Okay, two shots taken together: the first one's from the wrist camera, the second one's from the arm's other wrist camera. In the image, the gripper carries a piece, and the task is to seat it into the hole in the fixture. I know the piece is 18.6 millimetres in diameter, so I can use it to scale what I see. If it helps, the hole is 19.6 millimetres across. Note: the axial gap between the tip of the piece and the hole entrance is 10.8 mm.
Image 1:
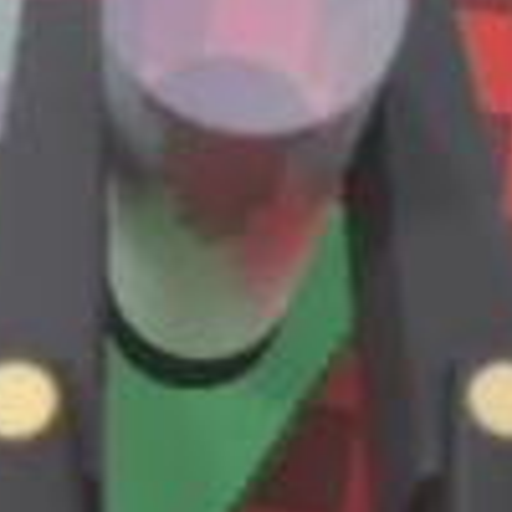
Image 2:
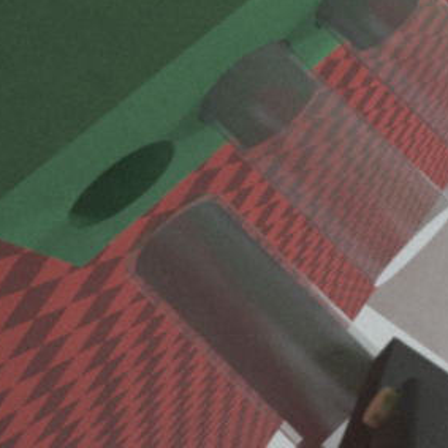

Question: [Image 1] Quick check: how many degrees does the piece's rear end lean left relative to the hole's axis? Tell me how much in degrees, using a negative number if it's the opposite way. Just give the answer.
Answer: 0
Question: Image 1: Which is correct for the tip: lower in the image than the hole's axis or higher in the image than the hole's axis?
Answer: higher
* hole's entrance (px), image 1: [193, 300]
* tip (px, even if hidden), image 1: [201, 270]
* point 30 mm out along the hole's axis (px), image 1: [205, 231]
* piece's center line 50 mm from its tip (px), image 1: [230, 115]
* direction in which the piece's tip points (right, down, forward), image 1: [0.00, 0.30, 0.96]
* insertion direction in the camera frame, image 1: [0.00, 0.29, 0.96]
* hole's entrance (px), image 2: [123, 184]
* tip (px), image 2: [171, 230]
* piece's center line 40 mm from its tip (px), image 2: [345, 403]
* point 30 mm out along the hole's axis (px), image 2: [251, 312]
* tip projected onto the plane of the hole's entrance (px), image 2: [125, 185]
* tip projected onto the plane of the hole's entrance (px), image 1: [197, 292]
